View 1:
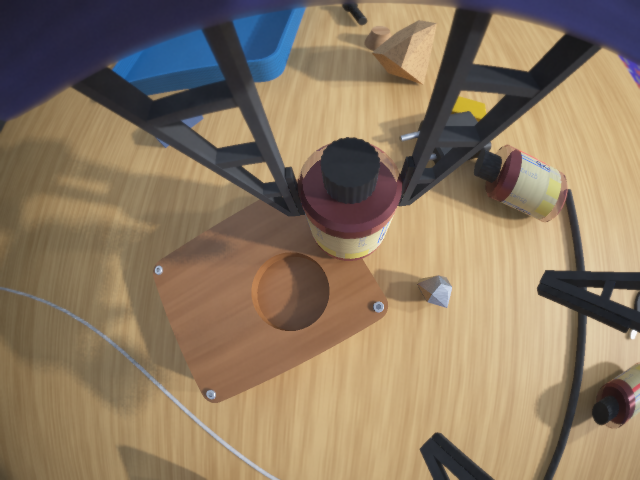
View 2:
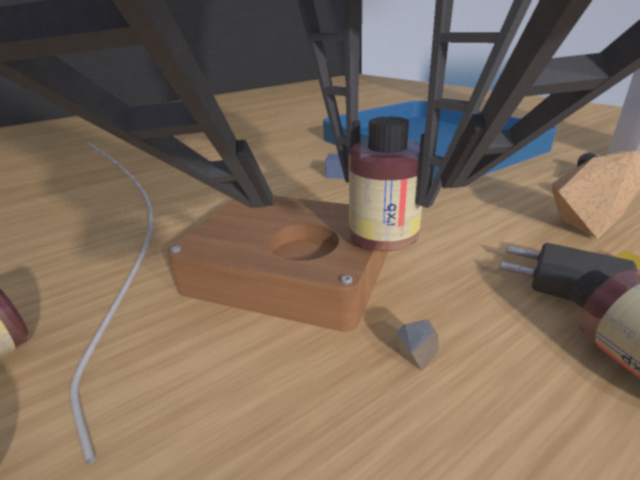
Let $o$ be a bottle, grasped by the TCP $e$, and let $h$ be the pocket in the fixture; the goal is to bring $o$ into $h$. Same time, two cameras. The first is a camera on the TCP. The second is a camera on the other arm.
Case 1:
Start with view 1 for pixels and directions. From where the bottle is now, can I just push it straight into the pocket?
Not yet. Shift the bottle 29 mm left and 31 mm down in the image. Then guide it straight in.
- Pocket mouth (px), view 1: (289, 291)
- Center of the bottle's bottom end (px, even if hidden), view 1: (348, 225)
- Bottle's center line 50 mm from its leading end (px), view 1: (350, 175)
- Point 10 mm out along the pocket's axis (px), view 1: (285, 288)
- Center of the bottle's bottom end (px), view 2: (383, 235)
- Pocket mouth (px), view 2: (303, 241)
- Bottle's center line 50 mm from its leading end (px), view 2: (387, 141)
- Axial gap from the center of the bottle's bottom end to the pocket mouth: 3 mm
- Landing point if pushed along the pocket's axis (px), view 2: (383, 239)
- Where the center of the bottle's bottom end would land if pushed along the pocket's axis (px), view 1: (348, 227)
